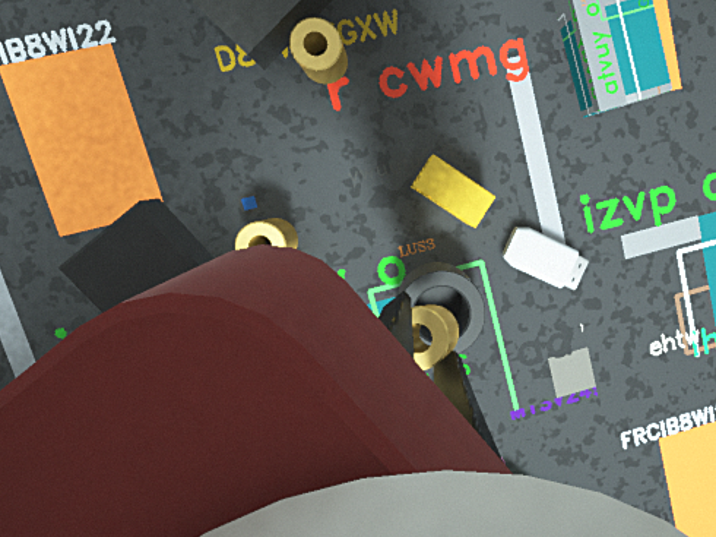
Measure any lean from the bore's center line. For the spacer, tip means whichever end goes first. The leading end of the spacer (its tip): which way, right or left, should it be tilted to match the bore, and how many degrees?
Left, 13°

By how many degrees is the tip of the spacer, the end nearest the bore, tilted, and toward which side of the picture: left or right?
13° to the right

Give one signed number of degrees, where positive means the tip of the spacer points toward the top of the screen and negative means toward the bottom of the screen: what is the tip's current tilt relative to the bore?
-12

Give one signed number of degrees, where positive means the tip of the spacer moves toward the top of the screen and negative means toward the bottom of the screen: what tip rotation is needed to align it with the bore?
12

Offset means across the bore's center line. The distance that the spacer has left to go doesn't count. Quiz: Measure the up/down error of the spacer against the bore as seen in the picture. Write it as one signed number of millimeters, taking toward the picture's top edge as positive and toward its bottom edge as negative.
+2 mm

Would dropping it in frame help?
Yes

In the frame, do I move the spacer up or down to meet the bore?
down

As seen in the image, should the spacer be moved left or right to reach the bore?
Right

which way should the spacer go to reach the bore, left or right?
right
